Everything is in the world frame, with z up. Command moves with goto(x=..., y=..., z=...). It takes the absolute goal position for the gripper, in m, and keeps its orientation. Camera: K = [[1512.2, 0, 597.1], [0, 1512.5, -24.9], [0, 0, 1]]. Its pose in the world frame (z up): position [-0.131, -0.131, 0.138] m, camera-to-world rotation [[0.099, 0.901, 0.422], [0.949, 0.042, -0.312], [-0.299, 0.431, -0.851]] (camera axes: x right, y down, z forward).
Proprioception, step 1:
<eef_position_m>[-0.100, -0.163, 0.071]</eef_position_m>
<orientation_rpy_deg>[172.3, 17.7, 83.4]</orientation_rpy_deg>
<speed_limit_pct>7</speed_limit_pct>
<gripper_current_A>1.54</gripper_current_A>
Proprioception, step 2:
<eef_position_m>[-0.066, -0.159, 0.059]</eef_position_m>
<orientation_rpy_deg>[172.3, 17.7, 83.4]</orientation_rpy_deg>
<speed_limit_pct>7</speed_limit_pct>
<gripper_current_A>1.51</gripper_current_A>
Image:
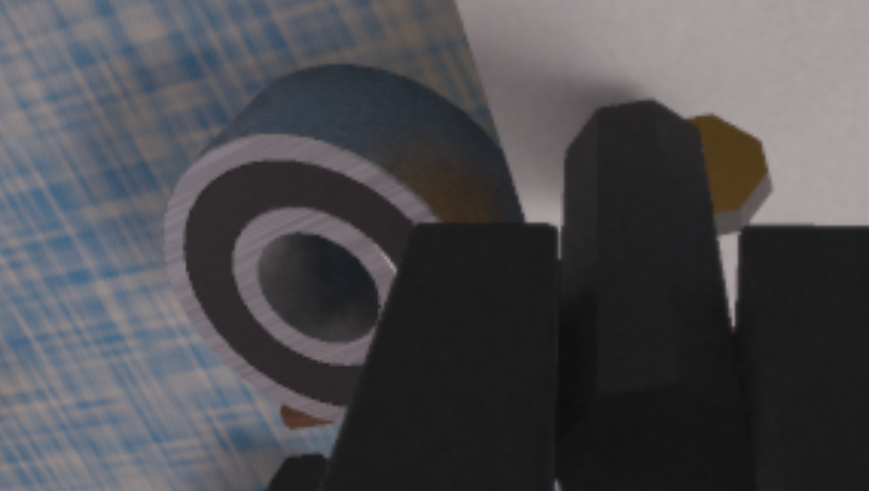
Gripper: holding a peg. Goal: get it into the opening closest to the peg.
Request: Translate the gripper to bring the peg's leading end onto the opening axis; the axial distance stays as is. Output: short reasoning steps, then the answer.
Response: Now at [-0.066, -0.159, 0.059]
Move by [0.003, 0.005, -0.001]
x: -0.066 + 0.003 = -0.063
y: -0.159 + 0.005 = -0.154
z: 0.059 - 0.001 = 0.058
Final answer: goto(x=-0.063, y=-0.154, z=0.058)
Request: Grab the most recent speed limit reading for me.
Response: 7%
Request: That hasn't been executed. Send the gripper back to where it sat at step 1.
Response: goto(x=-0.100, y=-0.163, z=0.071)
